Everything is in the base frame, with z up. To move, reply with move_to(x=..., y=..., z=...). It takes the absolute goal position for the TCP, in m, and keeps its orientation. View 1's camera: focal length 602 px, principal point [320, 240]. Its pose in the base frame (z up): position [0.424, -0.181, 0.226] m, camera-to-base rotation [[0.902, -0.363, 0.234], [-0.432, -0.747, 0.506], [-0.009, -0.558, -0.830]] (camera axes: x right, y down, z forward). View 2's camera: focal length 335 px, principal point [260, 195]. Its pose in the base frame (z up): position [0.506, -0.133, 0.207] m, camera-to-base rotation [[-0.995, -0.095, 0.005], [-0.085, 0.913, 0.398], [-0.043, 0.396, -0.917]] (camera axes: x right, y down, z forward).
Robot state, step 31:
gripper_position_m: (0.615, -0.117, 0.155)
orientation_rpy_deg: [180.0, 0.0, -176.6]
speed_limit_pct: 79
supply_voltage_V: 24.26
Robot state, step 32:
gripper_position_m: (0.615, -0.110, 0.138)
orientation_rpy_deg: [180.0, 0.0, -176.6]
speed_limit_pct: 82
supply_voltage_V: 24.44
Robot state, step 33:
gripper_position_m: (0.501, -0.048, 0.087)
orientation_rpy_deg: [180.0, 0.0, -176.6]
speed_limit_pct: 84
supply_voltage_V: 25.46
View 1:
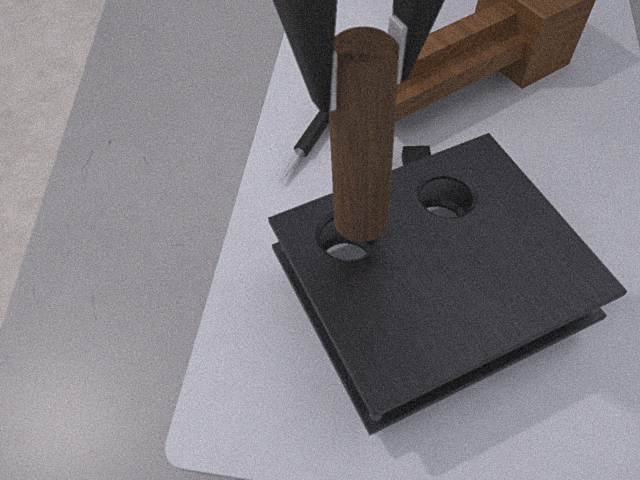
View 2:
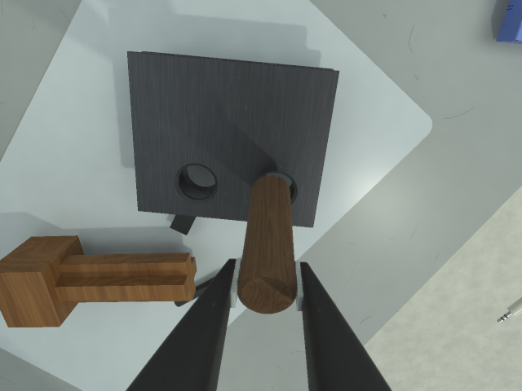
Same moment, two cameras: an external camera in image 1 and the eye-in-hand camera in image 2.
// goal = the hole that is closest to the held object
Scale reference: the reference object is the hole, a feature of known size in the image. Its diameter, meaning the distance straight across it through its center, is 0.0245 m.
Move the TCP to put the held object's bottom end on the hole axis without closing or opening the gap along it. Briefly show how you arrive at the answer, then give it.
Now at (0.501, -0.048, 0.087)
Move by (-0.003, 0.006, 0.000)
x: 0.501 - 0.003 = 0.498
y: -0.048 + 0.006 = -0.042
z: 0.087 + 0.000 = 0.087
Answer: move_to(x=0.498, y=-0.042, z=0.087)
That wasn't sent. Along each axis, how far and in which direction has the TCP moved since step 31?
(-0.114, 0.069, -0.068)
